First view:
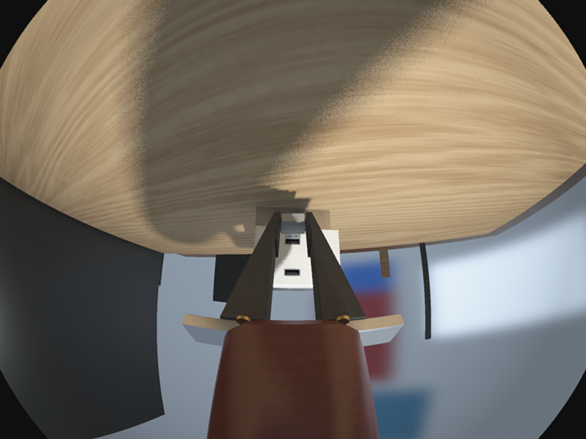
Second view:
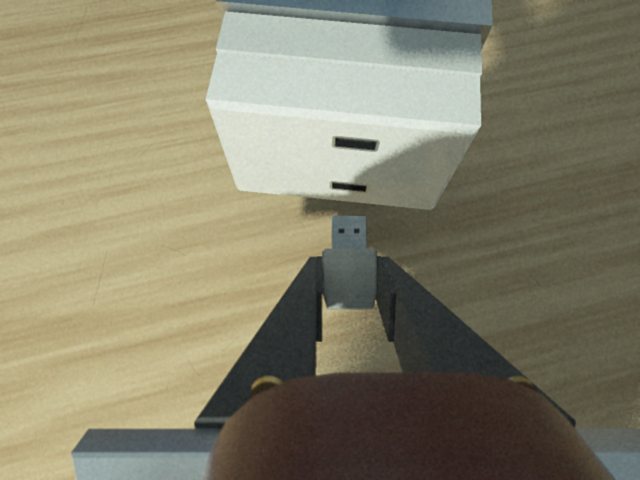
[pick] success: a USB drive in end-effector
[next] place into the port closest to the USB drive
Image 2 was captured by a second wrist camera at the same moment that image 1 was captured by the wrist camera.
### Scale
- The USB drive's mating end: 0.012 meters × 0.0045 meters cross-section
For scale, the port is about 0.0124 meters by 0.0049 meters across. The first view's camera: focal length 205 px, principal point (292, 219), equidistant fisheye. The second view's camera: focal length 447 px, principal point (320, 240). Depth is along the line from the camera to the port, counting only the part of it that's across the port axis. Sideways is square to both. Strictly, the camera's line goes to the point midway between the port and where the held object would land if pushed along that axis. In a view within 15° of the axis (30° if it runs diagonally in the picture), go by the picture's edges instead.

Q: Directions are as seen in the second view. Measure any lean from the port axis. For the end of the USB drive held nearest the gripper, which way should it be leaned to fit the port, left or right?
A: left
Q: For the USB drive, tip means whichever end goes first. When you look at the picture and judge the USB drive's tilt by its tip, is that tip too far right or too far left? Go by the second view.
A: The tip is too far left.
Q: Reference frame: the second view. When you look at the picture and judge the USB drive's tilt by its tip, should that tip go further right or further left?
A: The tip should go further right.
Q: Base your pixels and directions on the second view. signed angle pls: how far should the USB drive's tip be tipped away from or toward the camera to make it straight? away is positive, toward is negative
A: +8°
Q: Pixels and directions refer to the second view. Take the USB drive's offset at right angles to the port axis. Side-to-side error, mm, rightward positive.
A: 0.8 mm
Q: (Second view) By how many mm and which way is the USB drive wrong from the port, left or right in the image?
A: 0.8 mm right
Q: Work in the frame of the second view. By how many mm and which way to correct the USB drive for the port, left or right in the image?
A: 0.8 mm left
